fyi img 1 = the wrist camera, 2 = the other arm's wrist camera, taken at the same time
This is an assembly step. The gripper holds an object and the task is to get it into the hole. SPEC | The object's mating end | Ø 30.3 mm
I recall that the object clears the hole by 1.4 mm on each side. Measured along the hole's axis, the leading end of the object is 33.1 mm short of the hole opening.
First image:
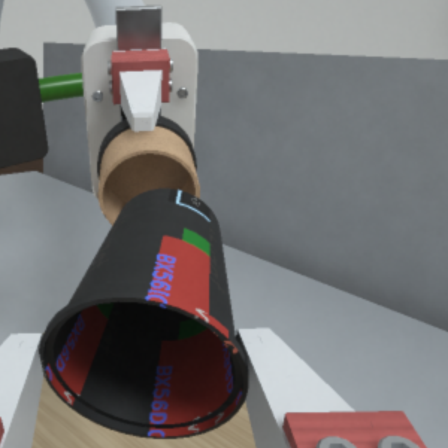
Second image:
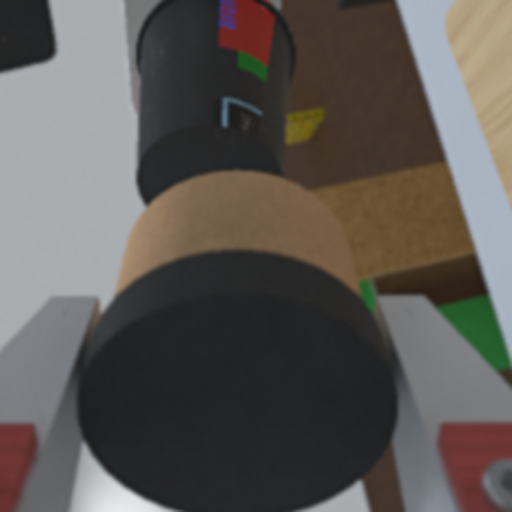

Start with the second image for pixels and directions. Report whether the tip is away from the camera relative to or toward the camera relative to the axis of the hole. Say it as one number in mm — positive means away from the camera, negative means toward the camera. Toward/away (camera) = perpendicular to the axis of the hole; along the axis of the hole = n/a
4.3
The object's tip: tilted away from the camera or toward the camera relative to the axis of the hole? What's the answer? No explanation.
Away
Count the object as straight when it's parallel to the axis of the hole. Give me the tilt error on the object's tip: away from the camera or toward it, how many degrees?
Away from the camera, 10°
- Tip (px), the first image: [167, 234]
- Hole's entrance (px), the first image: [148, 196]
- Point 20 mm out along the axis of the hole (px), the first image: [151, 227]
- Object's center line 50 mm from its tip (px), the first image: [140, 370]
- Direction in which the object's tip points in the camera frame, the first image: [0.19, -0.57, 0.80]
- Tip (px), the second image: [209, 184]
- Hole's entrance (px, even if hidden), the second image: [237, 267]
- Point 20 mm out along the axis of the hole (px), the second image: [237, 201]
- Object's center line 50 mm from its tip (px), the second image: [215, 59]
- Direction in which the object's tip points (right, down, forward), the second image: [0.00, 0.62, -0.79]
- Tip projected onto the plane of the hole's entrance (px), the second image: [202, 287]
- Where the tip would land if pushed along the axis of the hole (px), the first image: [160, 181]
